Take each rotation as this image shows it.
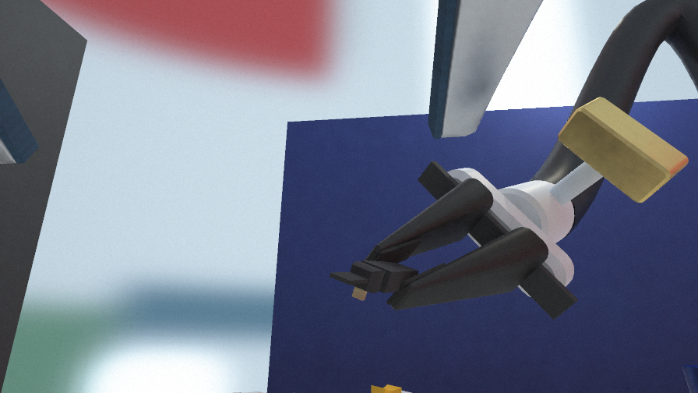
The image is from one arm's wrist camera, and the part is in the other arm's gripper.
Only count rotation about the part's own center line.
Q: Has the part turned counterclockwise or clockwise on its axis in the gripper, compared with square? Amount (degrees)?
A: Counterclockwise, 29 degrees
